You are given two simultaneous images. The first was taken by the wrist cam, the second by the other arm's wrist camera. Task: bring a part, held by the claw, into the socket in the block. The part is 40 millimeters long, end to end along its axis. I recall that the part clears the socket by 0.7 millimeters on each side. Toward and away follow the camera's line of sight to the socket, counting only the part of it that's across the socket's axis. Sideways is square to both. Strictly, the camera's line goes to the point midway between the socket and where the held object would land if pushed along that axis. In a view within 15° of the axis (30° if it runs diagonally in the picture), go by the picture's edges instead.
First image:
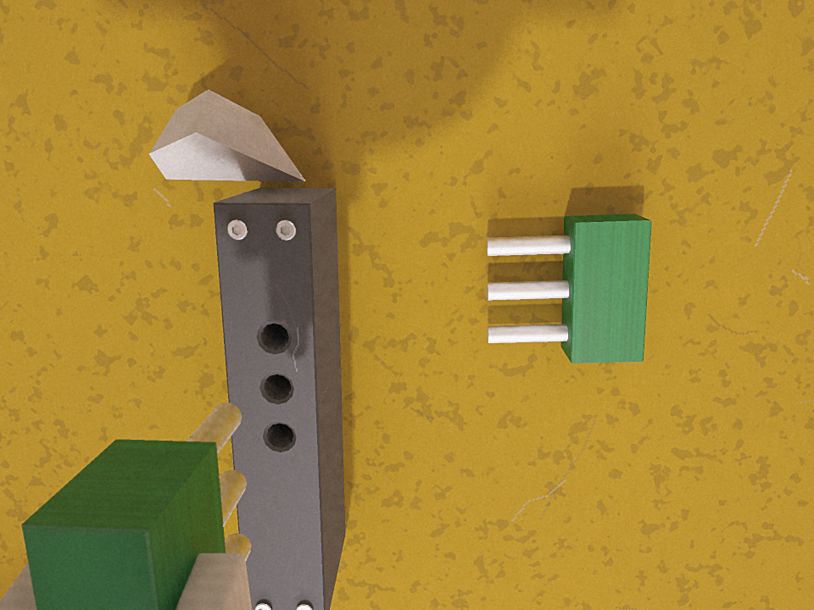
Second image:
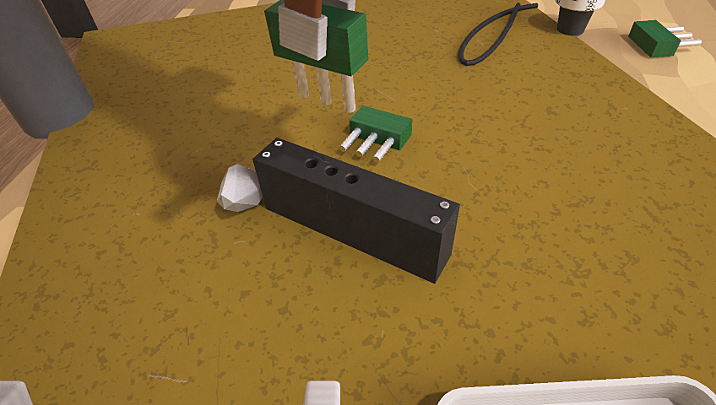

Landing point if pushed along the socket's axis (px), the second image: [333, 169]
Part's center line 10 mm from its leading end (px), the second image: [323, 82]
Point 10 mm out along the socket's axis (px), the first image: [265, 406]
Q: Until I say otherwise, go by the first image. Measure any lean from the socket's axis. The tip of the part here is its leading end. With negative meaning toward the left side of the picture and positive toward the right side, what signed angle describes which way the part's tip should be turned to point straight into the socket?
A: -2°
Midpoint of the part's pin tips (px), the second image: [326, 102]
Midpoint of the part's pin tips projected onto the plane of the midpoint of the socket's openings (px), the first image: [284, 391]
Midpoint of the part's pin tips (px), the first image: [232, 482]
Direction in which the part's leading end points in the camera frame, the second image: [0.06, 0.67, 0.74]
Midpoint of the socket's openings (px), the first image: [276, 388]
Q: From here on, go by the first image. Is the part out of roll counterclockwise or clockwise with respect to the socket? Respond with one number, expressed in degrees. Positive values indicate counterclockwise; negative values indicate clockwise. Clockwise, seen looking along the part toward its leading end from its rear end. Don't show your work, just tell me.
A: 0
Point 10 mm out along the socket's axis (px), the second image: [329, 155]
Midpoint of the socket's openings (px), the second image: [331, 170]
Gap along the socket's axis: 38.9 mm
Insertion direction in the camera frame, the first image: [0.02, -0.26, 0.97]
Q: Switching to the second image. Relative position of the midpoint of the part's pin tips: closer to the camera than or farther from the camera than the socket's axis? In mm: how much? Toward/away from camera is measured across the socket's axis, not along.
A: 0.9 mm farther
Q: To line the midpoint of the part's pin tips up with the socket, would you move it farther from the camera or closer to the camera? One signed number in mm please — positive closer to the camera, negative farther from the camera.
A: 0.9
